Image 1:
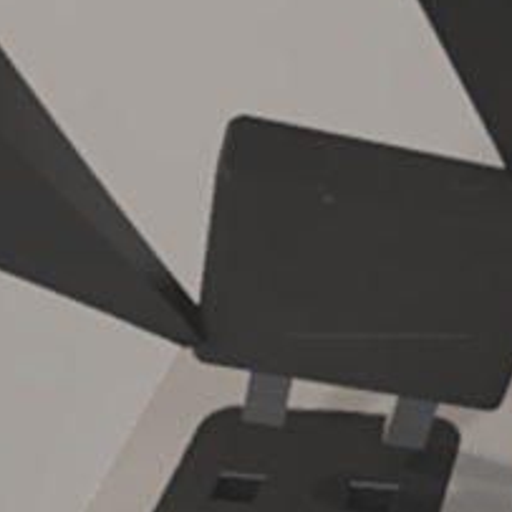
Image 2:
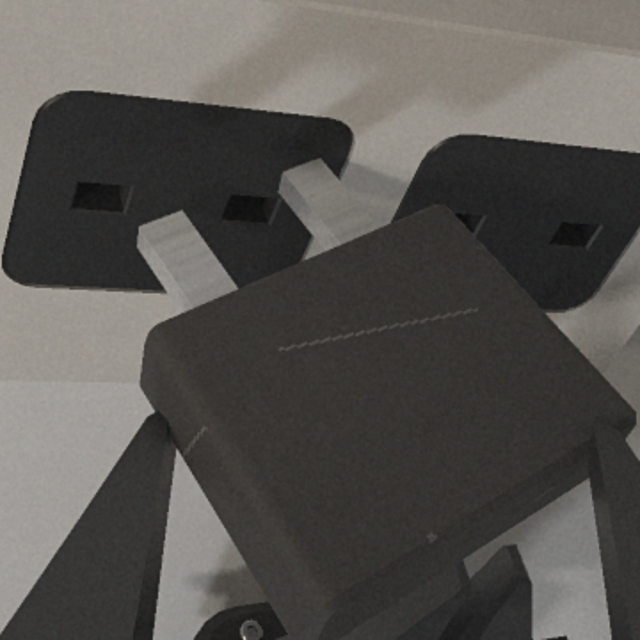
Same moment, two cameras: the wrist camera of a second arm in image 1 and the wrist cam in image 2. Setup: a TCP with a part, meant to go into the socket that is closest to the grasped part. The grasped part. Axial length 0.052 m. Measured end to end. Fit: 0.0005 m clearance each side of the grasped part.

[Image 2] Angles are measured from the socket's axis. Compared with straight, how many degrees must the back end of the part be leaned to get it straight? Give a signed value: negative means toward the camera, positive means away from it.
-11°
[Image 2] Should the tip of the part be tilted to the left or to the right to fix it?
The tip should be tilted to the right.
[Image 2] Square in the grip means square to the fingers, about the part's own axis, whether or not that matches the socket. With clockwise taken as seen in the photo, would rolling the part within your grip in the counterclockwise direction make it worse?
No
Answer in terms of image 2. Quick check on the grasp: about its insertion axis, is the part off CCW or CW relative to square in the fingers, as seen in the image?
CW
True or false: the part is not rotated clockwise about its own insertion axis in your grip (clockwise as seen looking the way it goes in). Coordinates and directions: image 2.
False
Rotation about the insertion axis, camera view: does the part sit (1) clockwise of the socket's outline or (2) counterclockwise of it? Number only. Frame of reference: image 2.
2
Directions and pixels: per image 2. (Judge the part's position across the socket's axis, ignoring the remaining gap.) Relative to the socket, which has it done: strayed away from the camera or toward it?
toward
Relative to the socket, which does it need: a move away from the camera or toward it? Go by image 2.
away
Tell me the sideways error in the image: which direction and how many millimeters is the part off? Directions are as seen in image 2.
Right, 7.2 mm
